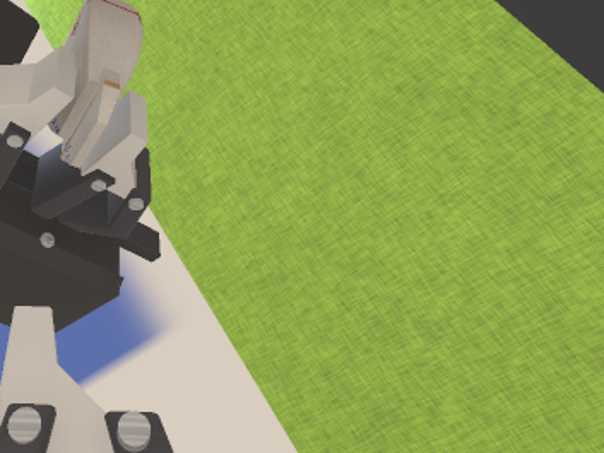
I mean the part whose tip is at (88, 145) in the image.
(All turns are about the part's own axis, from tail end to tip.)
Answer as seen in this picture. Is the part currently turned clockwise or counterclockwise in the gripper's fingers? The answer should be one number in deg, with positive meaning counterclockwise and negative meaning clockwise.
+14
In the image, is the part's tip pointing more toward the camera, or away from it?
toward
